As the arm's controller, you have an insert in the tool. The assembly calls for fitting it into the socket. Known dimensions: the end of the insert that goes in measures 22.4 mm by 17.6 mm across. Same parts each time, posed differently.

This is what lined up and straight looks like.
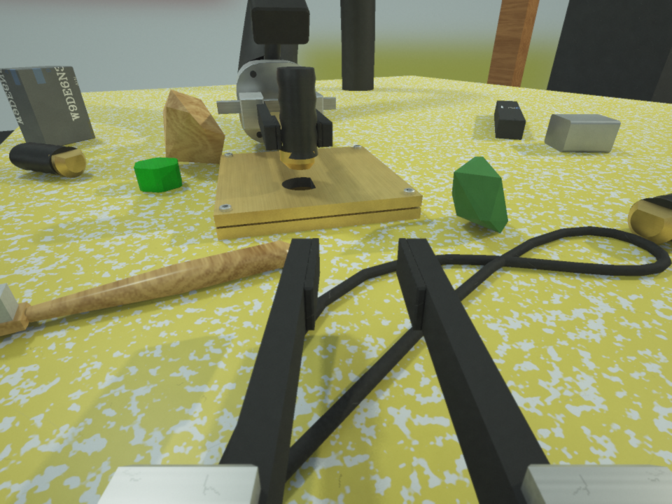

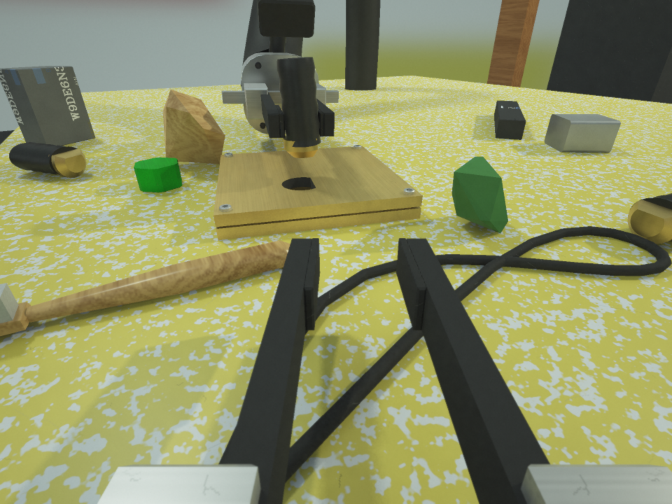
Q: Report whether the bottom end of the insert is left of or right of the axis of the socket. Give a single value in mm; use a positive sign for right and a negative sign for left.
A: 2.6
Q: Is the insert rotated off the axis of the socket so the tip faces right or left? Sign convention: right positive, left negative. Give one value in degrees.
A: 3
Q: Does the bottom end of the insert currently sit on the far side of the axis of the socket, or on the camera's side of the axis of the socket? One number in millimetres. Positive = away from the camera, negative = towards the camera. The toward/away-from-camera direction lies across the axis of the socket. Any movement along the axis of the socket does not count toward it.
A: 9.2
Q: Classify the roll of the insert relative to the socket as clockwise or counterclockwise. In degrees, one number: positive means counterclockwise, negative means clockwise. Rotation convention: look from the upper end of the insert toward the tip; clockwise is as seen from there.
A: -1
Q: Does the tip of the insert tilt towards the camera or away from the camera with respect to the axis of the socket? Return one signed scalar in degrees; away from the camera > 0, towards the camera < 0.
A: -1
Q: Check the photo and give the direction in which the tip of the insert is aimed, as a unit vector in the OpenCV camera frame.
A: [0.06, 0.87, 0.49]

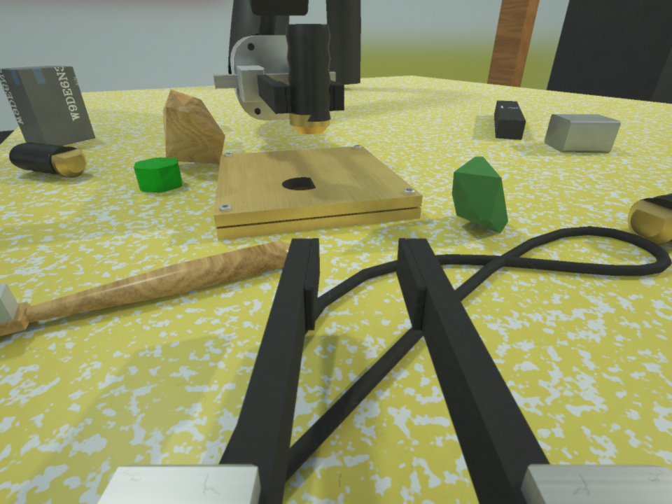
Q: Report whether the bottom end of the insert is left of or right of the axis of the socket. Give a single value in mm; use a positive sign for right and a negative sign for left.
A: 6.4
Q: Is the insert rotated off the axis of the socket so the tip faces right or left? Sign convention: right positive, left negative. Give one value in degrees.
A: 0
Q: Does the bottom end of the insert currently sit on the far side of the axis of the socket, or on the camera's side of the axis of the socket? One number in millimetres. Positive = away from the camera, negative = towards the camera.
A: 2.5
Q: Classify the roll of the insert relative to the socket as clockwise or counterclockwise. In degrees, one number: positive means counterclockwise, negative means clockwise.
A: 23
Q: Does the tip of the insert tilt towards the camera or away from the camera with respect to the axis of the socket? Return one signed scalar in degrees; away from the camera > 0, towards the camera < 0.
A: 0
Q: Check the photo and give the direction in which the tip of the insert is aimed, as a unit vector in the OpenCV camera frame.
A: [0.00, 0.87, 0.50]

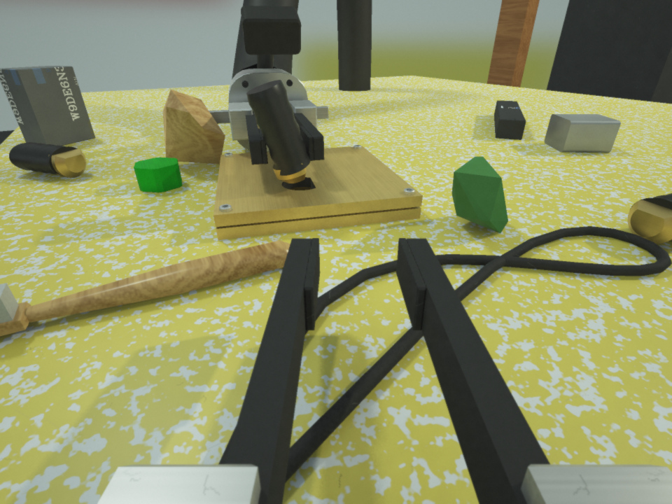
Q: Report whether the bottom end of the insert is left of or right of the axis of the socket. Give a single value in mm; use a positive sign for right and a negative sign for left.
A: -1.8
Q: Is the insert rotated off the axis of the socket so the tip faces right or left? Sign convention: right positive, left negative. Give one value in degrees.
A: 17
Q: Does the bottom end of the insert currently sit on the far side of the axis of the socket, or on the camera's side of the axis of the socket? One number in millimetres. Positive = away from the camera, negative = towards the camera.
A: -1.4
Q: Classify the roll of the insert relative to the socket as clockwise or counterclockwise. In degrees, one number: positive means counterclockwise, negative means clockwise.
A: -12
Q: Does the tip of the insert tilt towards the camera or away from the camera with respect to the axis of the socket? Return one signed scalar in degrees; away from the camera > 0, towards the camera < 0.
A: 3
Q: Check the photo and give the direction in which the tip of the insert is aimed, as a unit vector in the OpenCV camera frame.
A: [0.28, 0.79, 0.54]

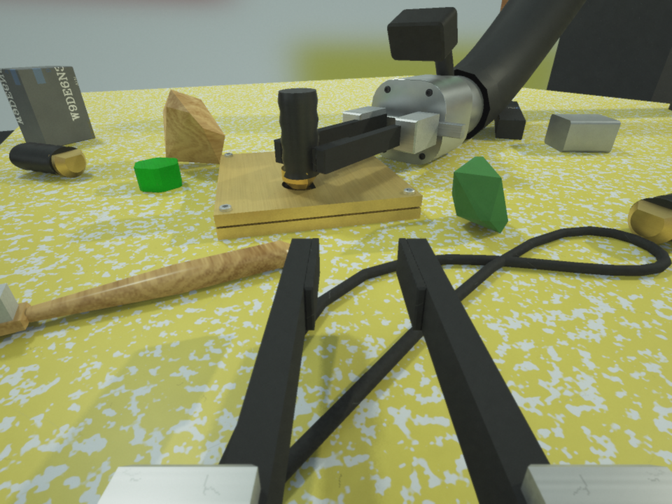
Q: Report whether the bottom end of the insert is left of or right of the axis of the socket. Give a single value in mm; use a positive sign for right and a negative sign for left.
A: 0.4
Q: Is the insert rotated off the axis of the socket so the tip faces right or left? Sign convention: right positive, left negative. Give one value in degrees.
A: 0
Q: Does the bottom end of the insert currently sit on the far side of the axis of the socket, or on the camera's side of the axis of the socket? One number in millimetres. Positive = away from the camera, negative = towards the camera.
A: -3.2
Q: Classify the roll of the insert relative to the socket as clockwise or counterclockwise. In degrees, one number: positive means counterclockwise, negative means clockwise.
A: -28
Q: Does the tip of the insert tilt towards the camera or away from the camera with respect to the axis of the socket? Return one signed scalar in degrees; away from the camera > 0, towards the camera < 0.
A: 0
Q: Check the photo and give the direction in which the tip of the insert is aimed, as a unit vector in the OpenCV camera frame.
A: [0.00, 0.87, 0.50]
